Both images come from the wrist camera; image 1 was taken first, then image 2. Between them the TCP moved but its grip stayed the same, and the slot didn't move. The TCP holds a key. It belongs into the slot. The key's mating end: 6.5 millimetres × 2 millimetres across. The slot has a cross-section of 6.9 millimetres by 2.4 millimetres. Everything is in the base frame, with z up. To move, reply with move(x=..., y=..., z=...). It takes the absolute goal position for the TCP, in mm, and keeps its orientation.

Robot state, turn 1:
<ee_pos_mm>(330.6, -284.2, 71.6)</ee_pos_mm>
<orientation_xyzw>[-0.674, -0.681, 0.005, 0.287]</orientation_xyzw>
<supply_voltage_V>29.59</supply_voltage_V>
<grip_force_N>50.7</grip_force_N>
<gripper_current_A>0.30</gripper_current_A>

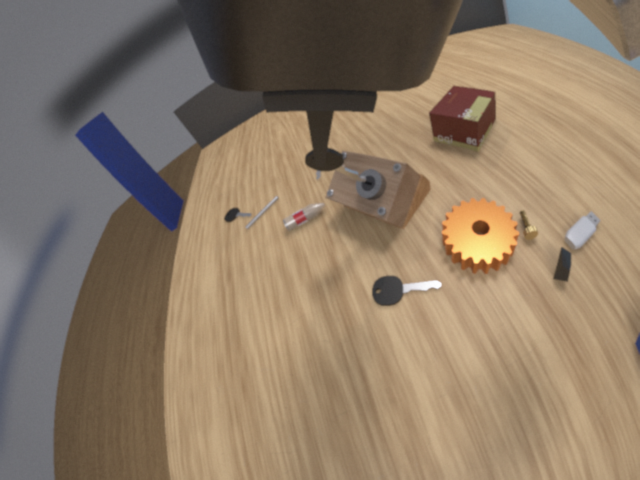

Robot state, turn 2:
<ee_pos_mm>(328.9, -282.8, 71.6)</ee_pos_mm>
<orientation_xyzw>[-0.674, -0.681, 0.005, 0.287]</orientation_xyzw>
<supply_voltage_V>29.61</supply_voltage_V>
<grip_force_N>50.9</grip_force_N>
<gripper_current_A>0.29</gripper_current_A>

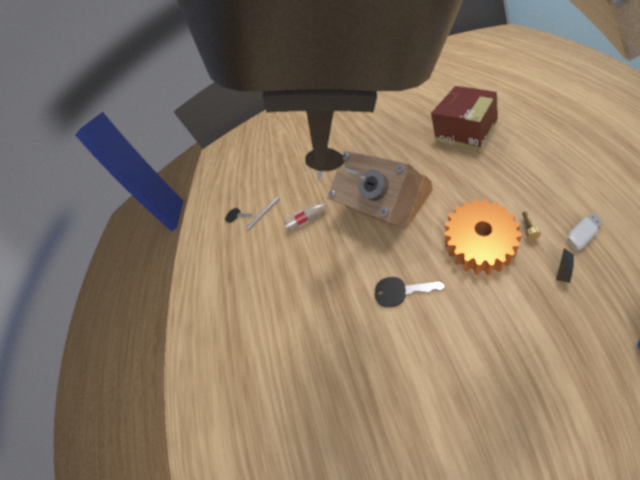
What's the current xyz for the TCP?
(328.9, -282.8, 71.6)
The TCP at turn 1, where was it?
(330.6, -284.2, 71.6)
